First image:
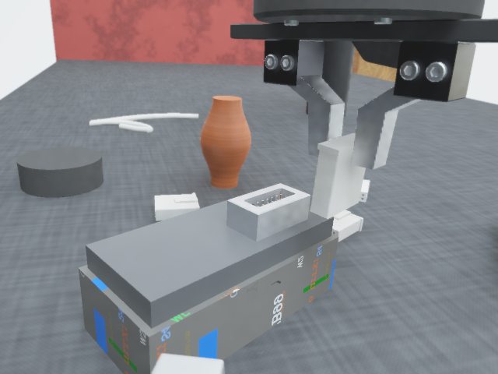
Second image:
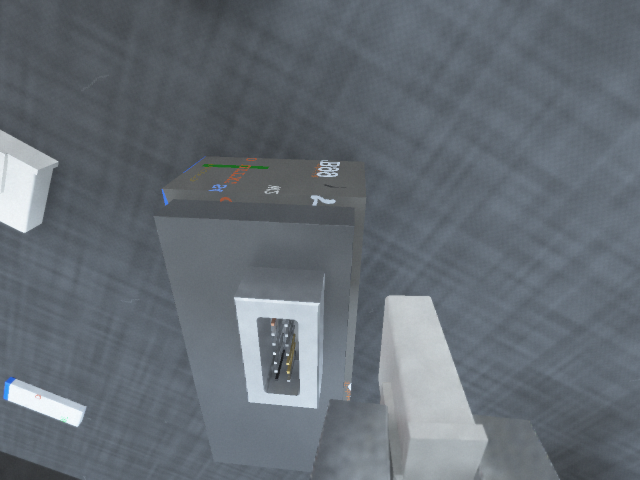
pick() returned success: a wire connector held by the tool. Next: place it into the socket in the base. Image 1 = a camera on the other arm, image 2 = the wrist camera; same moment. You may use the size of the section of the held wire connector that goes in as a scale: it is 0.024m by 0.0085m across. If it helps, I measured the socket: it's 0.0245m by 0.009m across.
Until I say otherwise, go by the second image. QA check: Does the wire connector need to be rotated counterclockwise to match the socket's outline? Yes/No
No
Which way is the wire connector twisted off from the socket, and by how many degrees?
Counterclockwise, 2.0°
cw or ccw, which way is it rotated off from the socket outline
ccw
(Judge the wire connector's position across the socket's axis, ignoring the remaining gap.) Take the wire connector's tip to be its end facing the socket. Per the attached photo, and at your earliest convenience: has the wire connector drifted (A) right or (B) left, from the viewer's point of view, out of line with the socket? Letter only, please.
A
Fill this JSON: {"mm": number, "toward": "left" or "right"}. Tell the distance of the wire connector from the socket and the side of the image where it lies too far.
{"mm": 26, "toward": "right"}
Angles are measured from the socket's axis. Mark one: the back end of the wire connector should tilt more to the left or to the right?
left
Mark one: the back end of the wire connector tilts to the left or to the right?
right
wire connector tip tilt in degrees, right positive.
-2.8
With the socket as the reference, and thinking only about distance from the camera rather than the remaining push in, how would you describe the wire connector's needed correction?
Further from the camera
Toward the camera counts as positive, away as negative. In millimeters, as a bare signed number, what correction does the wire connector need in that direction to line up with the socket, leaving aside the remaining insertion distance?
-11
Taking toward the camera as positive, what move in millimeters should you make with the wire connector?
-11 mm
